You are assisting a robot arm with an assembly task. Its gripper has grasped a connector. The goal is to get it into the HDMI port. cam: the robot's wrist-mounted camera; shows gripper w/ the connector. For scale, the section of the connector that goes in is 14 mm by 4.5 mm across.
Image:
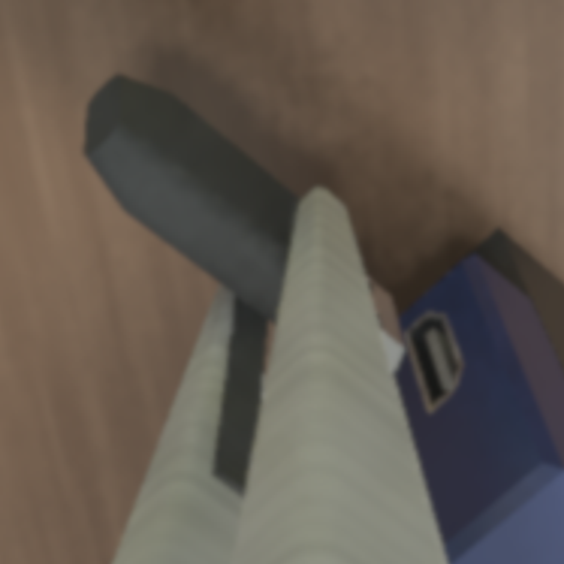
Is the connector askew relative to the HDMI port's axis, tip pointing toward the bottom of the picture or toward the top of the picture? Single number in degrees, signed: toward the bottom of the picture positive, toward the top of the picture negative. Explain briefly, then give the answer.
Tip at [384, 335]
30 mm back along its center line: [185, 178]
If it were straight, that would be at [181, 182]
The difference has a component of 5.0 px toward the top of the picture
At about 9.93 px/mm, that's 5.0 / 9.93 = 0.5 mm
Its back end leans asin(0.5 / 30) = 1° that way, so its tip points toward the bottom of the picture
=> +1

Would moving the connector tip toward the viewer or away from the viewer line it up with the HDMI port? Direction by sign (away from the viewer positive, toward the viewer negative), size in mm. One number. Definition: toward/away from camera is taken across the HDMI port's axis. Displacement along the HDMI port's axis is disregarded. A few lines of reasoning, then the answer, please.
Tip at [384, 335], HDMI port at [434, 355]
Gap along the axis ≈ 10.2 mm
Pushed straight in, it lands at [445, 381]
Its miss has a component of 23.6 px toward the viewer
Scale that way ≈ 4.79 px/mm
Offset = 23.6 / 4.79 = 4.9 mm
=> +4.9

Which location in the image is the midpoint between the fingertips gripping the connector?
[282, 240]

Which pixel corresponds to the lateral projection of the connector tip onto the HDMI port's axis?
[375, 310]
